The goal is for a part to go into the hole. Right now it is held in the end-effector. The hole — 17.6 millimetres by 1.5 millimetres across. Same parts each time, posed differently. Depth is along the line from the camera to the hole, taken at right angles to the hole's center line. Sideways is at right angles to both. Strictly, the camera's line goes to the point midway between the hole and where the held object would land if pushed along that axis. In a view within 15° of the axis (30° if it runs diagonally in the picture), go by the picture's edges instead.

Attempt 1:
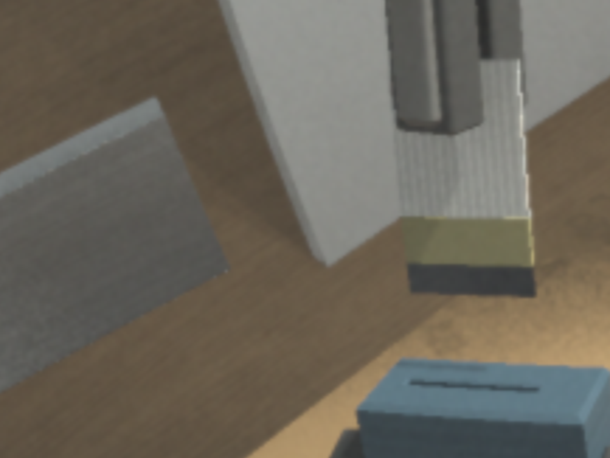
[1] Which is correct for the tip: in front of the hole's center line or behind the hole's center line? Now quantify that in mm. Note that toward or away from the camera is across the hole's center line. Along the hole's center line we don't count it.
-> 4.7 mm behind
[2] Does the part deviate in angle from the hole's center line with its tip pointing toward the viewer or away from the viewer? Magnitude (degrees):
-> 2.8 degrees toward
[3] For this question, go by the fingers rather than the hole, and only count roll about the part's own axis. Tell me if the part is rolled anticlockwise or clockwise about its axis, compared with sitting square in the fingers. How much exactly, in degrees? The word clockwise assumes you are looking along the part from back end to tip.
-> 16.5 degrees anticlockwise
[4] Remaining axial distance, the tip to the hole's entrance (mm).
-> 10.1 mm

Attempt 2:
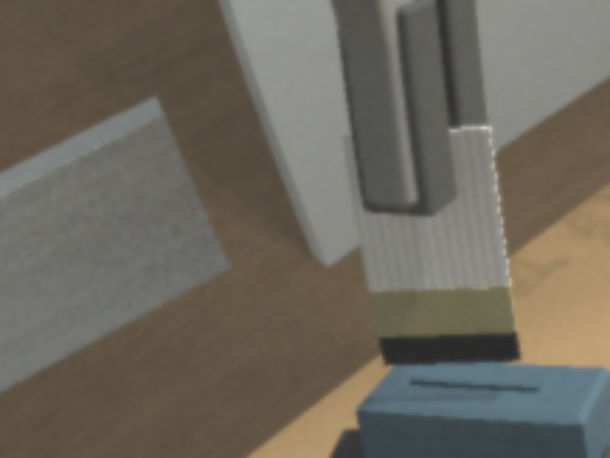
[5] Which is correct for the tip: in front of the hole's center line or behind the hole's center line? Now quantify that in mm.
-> 3.6 mm in front
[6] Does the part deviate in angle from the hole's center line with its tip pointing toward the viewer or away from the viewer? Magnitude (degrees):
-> 5.3 degrees away
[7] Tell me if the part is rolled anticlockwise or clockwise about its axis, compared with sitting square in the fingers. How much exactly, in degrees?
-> 17.0 degrees anticlockwise
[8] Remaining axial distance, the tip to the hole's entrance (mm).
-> 5.0 mm

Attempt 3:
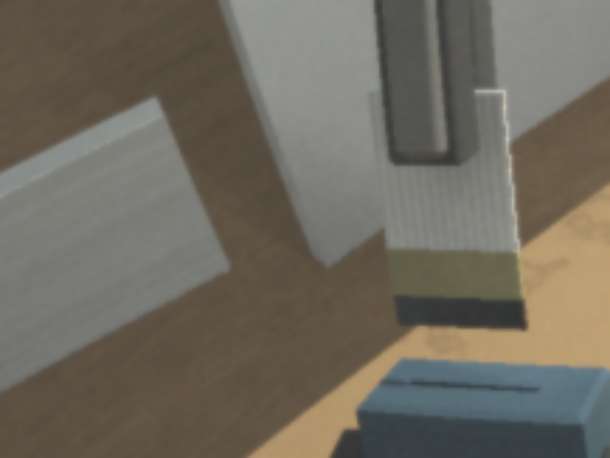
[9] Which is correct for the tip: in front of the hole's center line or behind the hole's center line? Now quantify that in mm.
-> 0.0 mm
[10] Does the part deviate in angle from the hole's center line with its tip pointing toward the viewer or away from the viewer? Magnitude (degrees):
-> 0.0 degrees
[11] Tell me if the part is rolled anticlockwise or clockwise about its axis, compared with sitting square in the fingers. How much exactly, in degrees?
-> 0.0 degrees
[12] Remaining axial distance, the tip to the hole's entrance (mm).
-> 7.9 mm

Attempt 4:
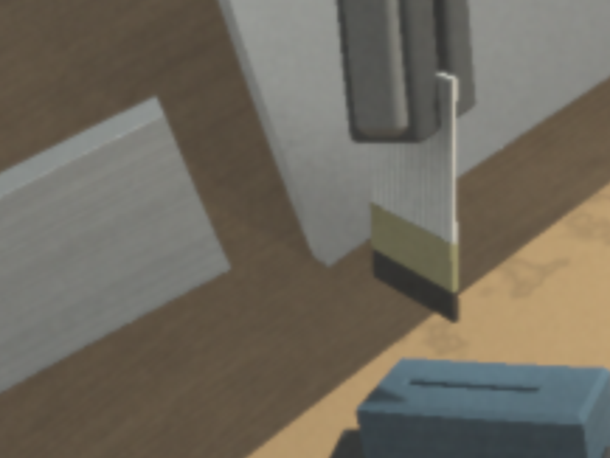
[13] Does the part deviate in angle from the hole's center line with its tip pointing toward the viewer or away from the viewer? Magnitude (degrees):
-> 3.7 degrees away
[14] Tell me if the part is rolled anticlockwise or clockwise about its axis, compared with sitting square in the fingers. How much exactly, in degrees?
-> 31.5 degrees clockwise
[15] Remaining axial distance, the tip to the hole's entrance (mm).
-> 11.5 mm

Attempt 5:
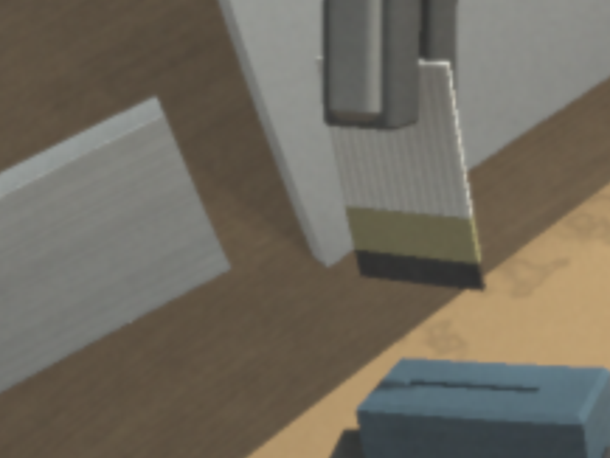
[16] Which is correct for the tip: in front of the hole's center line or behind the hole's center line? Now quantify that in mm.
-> 2.3 mm behind
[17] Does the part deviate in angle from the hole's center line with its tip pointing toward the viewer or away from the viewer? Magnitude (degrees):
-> 11.9 degrees away
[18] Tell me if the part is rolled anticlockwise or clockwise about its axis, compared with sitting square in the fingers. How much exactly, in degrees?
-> 0.5 degrees anticlockwise
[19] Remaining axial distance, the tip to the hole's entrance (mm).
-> 13.4 mm

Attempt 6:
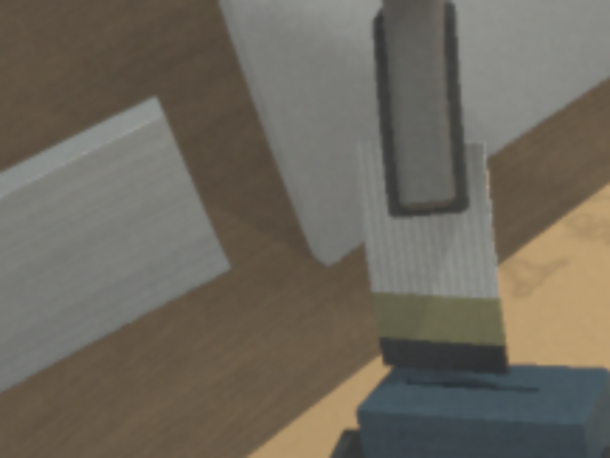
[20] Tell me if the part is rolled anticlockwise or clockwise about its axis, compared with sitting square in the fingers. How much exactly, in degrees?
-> 23.3 degrees clockwise
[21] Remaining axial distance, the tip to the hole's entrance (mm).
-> 2.1 mm

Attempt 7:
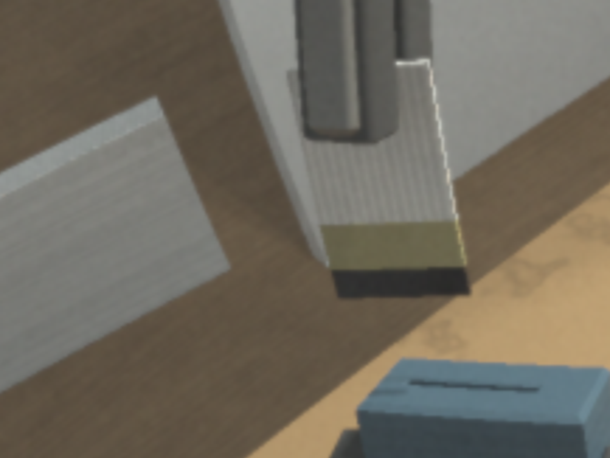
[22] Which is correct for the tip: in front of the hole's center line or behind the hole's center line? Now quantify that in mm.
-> 0.4 mm in front
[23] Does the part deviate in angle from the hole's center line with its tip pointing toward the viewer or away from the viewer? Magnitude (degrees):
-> 9.1 degrees away
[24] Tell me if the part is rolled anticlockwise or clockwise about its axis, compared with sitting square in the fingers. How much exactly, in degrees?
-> 10.9 degrees anticlockwise
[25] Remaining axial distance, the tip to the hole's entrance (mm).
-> 13.0 mm
